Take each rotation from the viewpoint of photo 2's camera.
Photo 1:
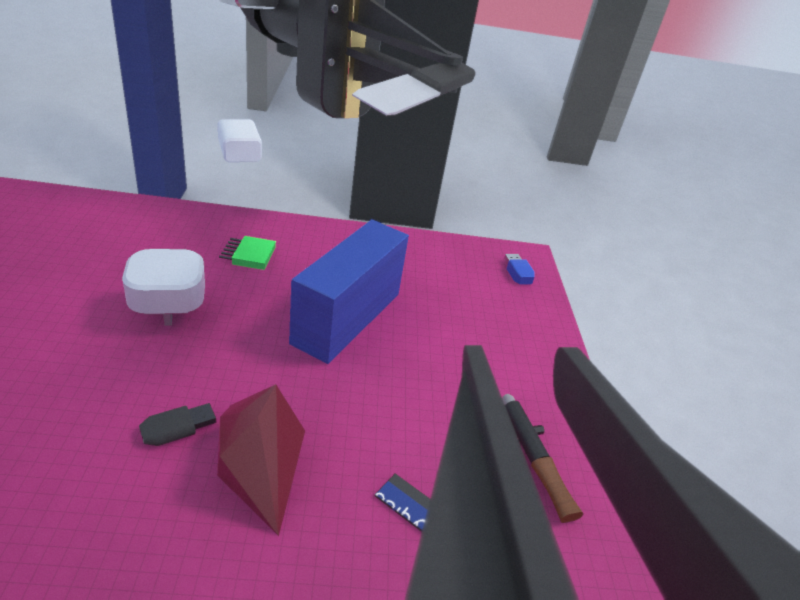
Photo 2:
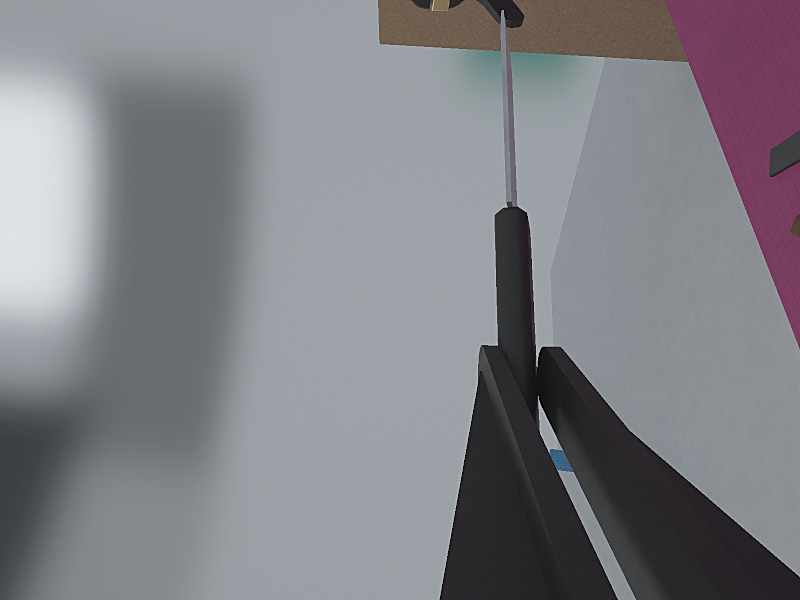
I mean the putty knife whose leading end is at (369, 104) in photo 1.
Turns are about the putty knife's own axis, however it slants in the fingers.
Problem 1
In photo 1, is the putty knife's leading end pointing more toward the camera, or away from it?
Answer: toward
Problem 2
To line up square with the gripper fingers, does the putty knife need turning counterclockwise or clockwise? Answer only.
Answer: clockwise
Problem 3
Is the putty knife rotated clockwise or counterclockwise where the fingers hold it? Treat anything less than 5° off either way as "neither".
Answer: counterclockwise
